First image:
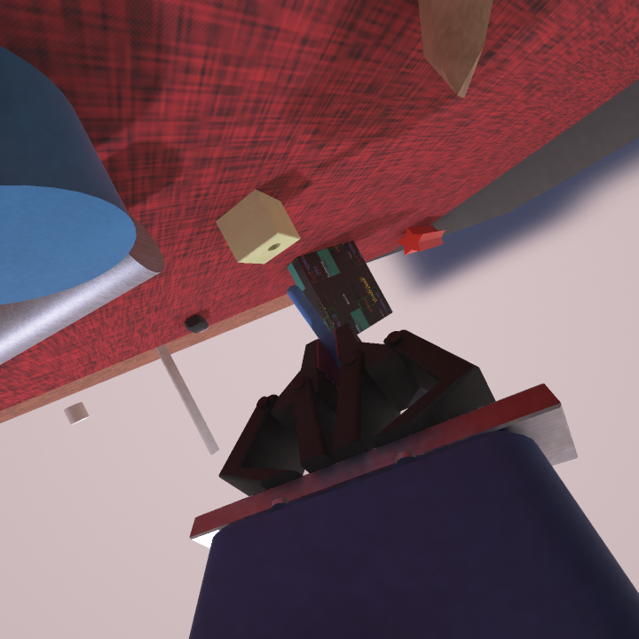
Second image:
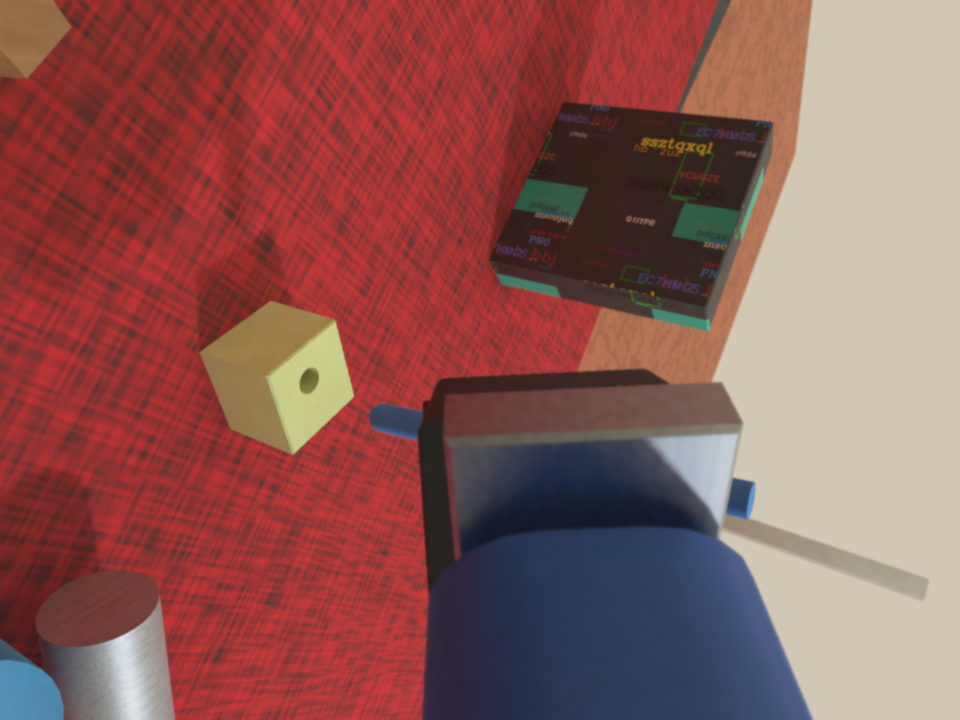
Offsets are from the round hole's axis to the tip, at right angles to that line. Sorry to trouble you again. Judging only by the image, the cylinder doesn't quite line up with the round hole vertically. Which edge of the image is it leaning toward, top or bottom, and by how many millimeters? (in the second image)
Bottom, 2 mm
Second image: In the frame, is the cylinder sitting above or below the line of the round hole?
Below
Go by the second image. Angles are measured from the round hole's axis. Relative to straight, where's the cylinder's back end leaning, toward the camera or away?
It's leaning toward the camera.
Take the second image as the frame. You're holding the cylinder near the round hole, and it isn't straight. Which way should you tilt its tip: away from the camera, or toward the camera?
toward
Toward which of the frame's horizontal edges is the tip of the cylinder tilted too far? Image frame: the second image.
Toward the bottom edge
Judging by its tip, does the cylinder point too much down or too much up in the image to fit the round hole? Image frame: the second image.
down
